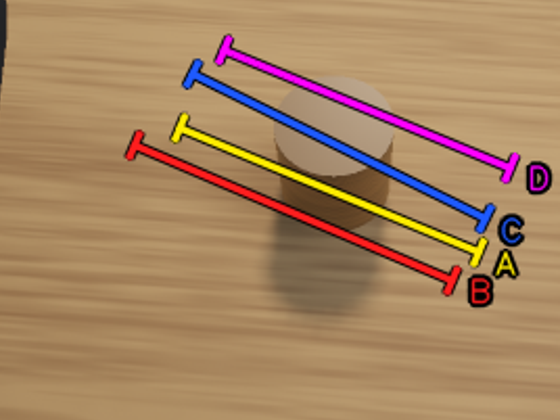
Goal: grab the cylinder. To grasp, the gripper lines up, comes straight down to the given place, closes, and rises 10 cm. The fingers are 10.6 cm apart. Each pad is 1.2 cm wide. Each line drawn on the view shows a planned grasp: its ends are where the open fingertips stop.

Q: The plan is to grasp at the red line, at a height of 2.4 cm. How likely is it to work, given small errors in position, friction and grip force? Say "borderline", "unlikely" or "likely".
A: unlikely
